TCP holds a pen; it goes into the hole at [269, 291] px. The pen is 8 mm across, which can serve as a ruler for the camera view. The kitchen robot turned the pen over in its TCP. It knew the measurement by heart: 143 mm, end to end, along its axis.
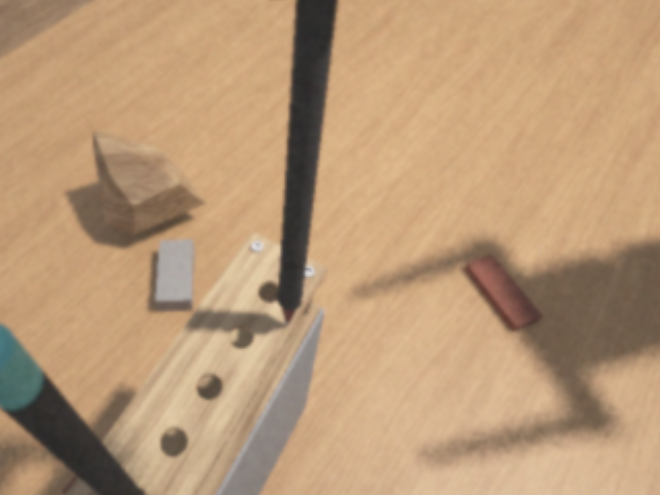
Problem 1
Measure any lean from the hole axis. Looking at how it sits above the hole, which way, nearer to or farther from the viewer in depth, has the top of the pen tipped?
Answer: Away from the viewer

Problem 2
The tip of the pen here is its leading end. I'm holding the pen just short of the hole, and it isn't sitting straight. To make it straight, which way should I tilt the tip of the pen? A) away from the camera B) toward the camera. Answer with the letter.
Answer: A

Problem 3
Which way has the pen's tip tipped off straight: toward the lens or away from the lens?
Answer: Toward the lens, by 5.1°.

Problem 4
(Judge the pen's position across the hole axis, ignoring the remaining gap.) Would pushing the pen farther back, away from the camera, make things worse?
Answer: No

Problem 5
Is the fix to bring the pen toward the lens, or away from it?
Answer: Away from the lens, 12.7 mm.

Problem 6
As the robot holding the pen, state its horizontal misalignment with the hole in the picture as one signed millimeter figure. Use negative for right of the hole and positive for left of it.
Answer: -6.9 mm

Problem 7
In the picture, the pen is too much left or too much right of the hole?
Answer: Too much right

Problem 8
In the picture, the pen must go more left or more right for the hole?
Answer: More left
